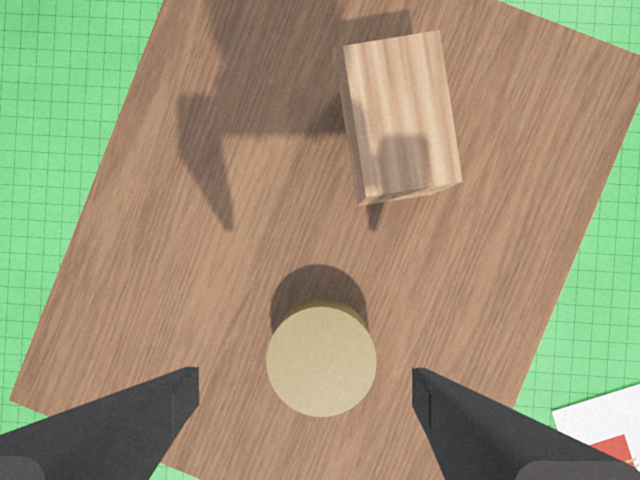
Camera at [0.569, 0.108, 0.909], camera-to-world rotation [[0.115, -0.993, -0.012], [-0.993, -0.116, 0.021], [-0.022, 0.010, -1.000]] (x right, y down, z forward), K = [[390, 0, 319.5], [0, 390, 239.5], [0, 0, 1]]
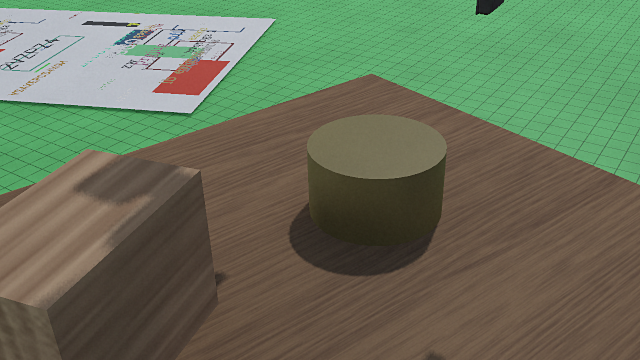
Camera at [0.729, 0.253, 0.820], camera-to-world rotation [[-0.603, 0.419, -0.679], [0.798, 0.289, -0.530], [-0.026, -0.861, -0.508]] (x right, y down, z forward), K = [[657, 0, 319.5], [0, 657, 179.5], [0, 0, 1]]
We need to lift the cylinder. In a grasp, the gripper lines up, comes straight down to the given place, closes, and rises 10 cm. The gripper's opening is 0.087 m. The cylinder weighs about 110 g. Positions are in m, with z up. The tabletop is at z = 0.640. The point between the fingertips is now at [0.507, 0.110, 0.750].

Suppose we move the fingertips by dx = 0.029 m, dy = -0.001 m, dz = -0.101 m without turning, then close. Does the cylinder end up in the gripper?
No.

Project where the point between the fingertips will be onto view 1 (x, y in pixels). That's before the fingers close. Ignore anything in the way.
[320, 284]

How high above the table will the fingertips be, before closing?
0.009 m

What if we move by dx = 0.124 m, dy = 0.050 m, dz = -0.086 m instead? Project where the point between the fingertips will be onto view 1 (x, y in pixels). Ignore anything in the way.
[257, 128]

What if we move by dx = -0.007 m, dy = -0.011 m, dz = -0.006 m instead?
[330, 399]

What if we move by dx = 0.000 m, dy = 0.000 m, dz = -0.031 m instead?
[308, 361]

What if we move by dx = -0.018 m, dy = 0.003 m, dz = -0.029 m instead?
[298, 398]
